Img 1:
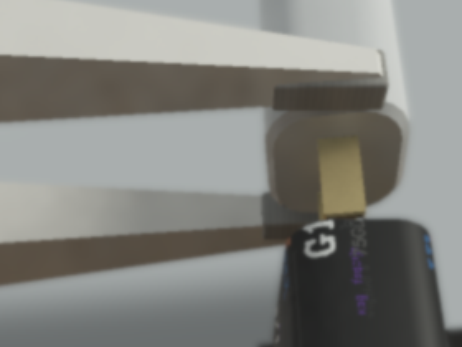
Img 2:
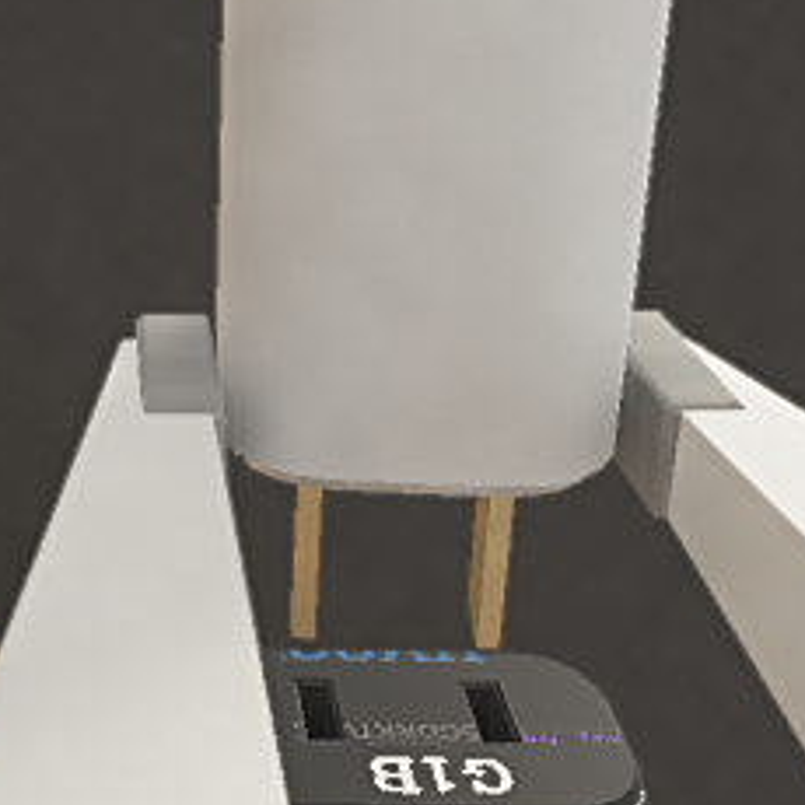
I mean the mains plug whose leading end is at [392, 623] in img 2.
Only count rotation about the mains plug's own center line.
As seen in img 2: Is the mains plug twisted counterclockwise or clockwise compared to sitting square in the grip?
Clockwise
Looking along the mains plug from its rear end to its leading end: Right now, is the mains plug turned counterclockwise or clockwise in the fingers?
Clockwise
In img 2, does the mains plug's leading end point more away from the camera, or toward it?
Away
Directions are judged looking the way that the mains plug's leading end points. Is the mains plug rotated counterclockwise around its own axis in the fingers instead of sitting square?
No
